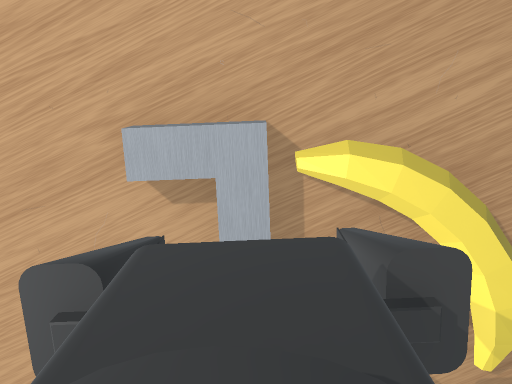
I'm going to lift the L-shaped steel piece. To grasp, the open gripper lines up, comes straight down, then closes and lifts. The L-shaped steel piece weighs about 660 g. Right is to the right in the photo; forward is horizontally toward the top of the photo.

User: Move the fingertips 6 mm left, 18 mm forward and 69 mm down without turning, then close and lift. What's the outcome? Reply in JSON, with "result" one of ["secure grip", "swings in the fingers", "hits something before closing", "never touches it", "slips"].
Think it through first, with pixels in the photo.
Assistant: Open fingertips: (179, 168) and (305, 162)
Their height above the table: 8 mm
Way in: a finger hits the L-shaped steel piece at (174, 177).
Answer: {"result": "hits something before closing"}

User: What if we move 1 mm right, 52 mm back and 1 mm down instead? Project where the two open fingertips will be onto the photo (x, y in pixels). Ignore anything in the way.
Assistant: (173, 356) and (333, 349)

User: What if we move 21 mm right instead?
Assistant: (216, 241) and (388, 233)

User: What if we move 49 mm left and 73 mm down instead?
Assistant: (104, 198) and (226, 193)
